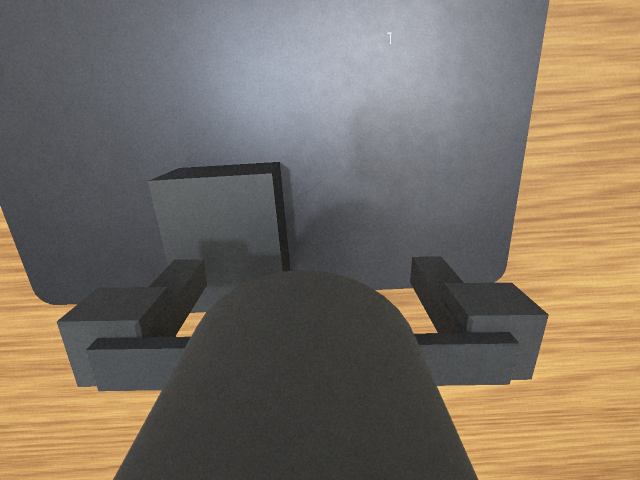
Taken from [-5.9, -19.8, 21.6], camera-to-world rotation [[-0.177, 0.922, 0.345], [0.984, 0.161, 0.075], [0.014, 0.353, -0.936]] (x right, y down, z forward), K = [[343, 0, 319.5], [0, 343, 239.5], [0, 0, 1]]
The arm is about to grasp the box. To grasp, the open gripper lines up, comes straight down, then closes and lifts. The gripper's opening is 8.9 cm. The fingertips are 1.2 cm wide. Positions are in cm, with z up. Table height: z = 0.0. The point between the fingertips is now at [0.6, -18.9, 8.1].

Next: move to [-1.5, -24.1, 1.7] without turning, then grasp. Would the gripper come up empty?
No
